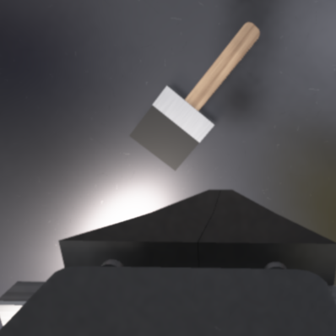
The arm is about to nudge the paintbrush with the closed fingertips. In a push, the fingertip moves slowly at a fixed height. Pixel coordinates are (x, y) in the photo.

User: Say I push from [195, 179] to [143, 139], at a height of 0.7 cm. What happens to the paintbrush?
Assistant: It slides, and turns clockwise by about 30° (seen from above).
